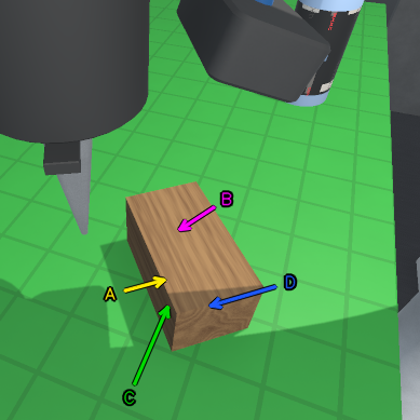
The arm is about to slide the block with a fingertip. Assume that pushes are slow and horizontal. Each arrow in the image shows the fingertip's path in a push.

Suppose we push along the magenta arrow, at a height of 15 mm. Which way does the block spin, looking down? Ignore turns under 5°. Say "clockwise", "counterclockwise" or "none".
counterclockwise
